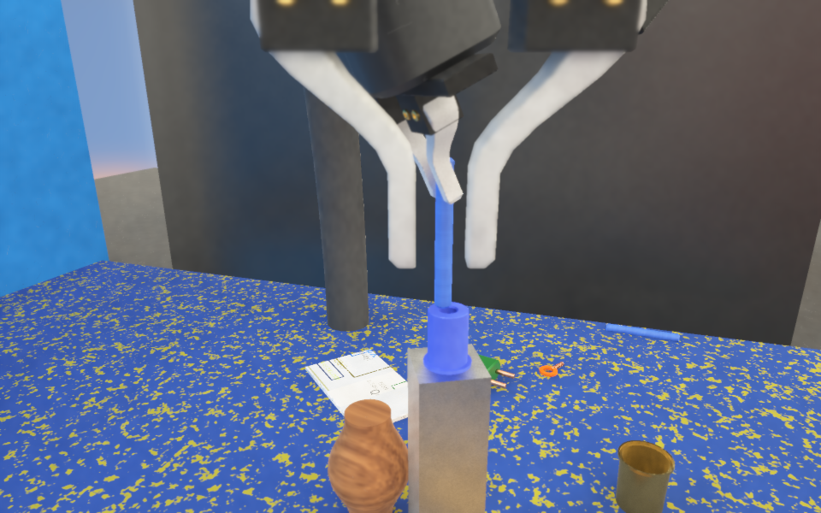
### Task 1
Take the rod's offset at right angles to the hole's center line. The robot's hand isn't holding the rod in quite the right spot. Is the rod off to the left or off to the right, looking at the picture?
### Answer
It's off to the left.

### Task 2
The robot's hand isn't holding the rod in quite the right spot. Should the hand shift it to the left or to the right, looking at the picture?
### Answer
It should shift it to the right.

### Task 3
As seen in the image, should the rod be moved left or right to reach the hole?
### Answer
Right
